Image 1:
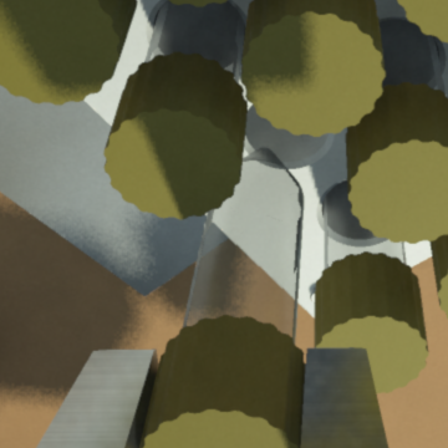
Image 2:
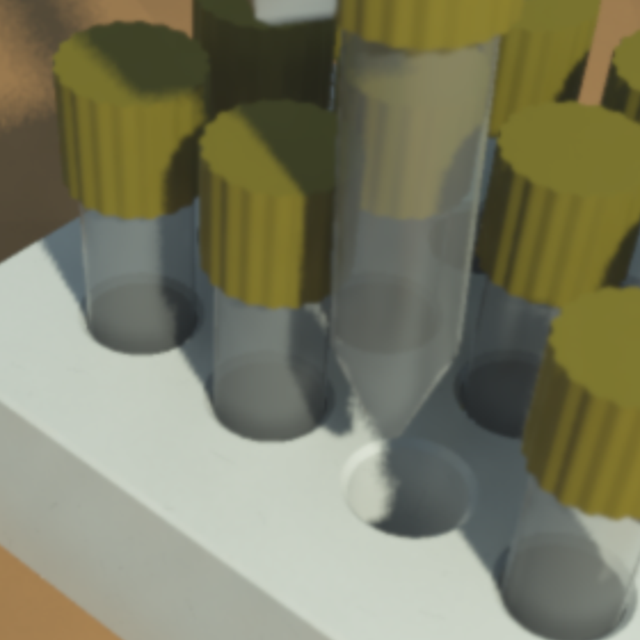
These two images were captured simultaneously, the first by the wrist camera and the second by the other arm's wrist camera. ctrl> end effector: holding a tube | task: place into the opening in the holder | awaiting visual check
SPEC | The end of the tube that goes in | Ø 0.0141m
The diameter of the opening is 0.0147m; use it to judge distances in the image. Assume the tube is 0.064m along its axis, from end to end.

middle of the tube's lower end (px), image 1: (263,156)
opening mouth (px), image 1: (286,130)
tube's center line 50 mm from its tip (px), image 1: (233,376)
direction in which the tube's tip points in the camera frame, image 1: [-0.03, -0.54, 0.84]
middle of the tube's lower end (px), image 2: (387,428)
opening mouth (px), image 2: (409,486)
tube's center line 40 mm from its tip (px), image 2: (414,99)
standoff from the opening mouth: 9.2 mm
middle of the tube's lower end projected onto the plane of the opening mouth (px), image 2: (379,483)
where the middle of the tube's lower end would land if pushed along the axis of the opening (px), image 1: (266,125)

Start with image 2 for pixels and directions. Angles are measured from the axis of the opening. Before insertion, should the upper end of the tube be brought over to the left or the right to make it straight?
right

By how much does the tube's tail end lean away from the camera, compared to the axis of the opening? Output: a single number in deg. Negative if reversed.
3

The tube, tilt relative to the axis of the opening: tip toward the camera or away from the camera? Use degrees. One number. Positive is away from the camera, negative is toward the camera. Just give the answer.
-3

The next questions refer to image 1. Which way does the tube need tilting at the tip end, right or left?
Left

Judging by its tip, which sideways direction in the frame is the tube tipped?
Right

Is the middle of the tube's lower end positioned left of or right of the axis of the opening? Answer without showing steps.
left

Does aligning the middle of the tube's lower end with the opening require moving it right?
yes
